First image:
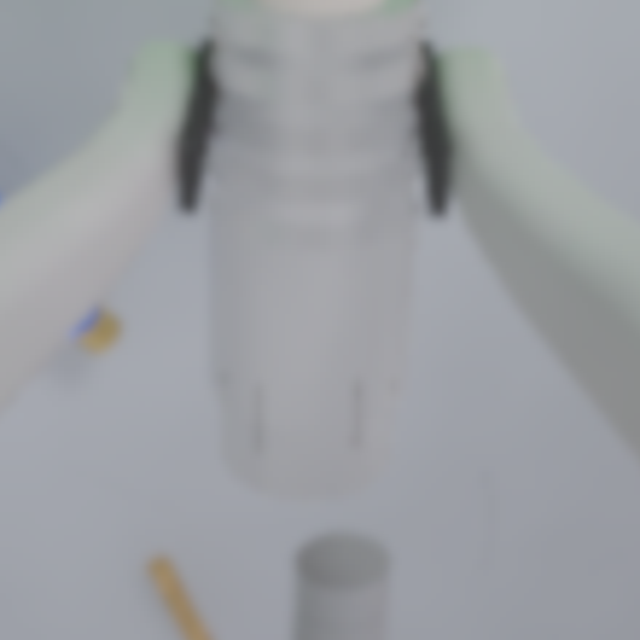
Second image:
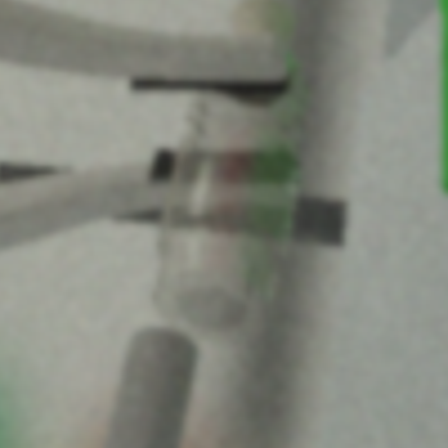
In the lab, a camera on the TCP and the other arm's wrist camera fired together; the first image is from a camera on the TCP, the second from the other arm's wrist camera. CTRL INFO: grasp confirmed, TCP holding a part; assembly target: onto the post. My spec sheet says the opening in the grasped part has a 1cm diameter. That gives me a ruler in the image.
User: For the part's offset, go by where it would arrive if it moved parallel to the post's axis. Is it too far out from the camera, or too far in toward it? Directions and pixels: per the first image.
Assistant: Too far out from the camera, 4 mm.
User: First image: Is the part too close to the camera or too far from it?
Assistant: Too far
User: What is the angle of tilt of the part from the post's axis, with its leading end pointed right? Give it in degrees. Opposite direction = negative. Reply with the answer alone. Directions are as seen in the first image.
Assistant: 0
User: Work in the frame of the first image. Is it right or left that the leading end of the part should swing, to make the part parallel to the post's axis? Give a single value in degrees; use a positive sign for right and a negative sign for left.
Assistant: 0
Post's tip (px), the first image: (343, 560)
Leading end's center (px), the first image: (305, 455)
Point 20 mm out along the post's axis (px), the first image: (351, 401)
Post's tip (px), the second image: (163, 348)
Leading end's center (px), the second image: (210, 308)
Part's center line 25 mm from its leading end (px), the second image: (234, 183)
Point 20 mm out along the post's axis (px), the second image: (187, 238)
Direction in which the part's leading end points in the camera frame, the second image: [-0.21, 0.76, -0.61]
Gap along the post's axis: 10 mm
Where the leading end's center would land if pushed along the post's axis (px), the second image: (199, 368)
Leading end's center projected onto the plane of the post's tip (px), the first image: (302, 534)
